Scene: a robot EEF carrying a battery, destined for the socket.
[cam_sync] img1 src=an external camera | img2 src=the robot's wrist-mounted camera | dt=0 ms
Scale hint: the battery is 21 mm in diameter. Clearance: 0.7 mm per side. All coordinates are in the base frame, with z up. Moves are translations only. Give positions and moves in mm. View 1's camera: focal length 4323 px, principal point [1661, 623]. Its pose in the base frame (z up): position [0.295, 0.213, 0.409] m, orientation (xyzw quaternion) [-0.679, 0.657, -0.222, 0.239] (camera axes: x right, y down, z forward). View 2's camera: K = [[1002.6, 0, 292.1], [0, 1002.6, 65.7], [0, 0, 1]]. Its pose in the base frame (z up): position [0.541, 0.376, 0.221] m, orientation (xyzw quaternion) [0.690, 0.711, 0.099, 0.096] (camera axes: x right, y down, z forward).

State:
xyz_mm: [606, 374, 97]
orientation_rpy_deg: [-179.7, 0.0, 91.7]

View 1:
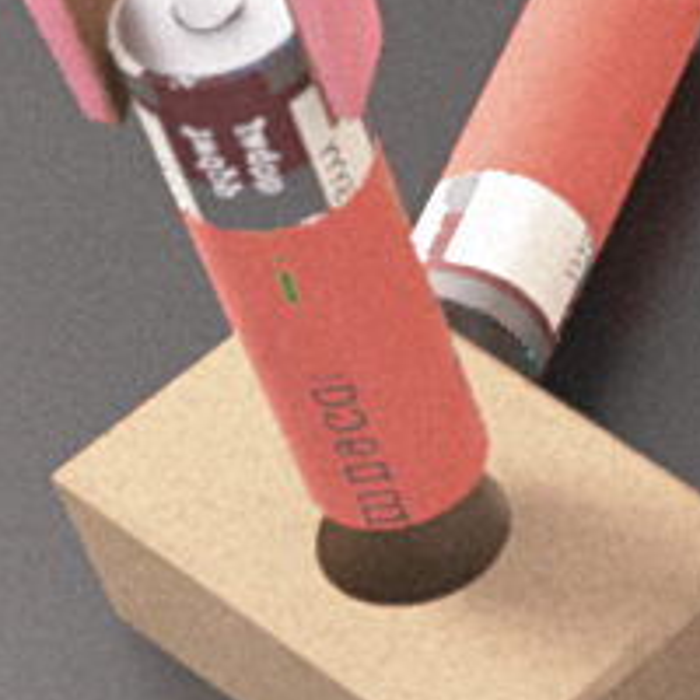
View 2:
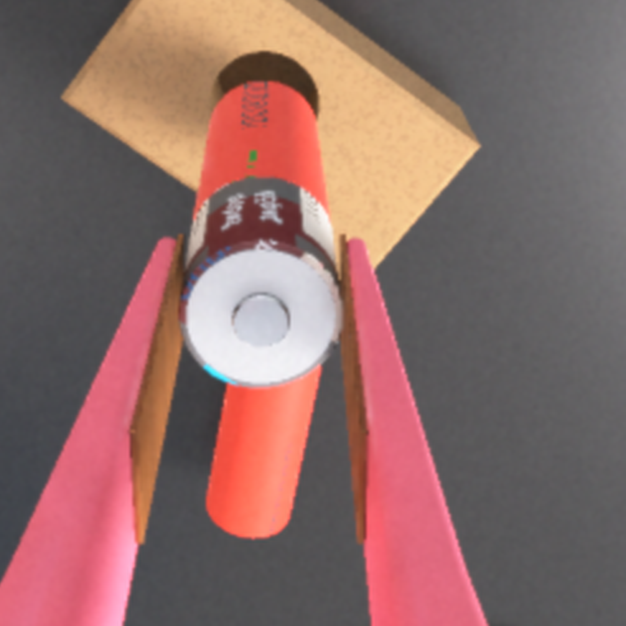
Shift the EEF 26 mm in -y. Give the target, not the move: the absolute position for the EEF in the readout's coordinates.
[606, 348, 97]

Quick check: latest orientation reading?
[-179.7, 0.0, 91.7]
